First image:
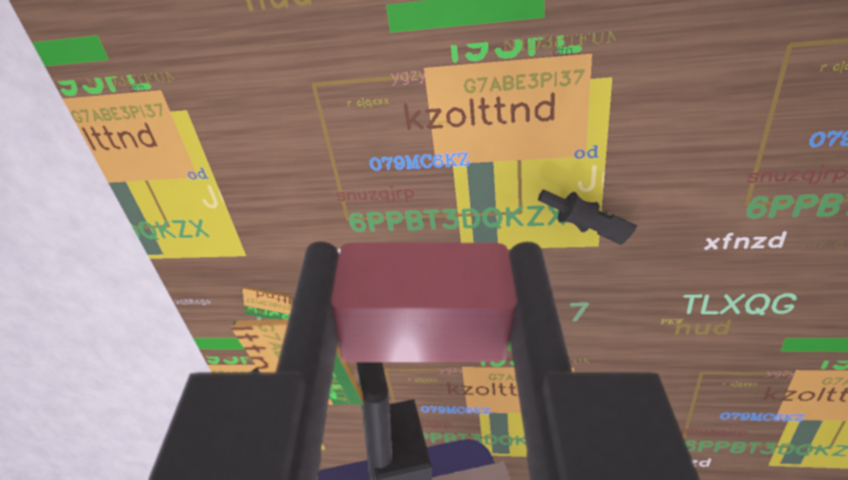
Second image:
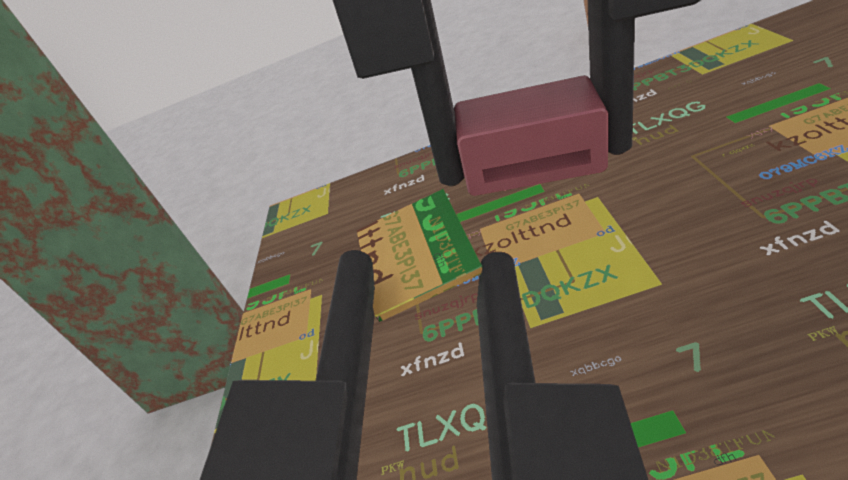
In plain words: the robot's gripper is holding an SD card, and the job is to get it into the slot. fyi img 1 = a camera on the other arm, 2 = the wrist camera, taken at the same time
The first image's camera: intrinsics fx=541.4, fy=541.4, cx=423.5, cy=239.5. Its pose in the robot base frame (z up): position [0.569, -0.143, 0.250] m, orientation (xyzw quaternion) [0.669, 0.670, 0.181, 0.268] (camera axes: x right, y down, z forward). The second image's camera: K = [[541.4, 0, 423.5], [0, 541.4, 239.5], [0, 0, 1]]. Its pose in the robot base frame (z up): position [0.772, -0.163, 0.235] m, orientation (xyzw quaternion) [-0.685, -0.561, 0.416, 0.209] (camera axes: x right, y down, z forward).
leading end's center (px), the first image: (276, 321)
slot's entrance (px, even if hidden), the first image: (424, 317)
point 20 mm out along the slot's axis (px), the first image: (424, 368)
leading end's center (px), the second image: (401, 212)
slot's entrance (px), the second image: (536, 166)
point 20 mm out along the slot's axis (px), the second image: (551, 219)
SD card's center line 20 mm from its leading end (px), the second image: (417, 259)
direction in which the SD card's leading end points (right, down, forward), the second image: [-0.22, -0.56, 0.80]
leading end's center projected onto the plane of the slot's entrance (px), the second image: (401, 200)
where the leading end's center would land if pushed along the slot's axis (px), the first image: (272, 308)
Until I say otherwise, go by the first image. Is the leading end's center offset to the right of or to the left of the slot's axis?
left
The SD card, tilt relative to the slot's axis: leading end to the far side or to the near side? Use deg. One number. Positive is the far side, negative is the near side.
7
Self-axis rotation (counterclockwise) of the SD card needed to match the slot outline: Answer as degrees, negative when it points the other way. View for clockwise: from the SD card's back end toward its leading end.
-9
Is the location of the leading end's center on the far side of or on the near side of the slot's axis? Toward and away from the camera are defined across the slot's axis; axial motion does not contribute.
far side
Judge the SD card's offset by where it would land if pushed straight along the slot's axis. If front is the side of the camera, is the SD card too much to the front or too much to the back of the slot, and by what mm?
Too much to the back, 9.8 mm.
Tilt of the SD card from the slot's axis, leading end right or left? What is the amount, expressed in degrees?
12° left
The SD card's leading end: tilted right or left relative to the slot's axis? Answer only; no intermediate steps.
left
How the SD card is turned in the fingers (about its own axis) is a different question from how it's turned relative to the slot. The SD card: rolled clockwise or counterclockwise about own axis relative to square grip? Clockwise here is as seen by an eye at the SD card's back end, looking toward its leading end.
counterclockwise
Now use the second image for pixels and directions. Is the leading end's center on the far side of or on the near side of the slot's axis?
far side
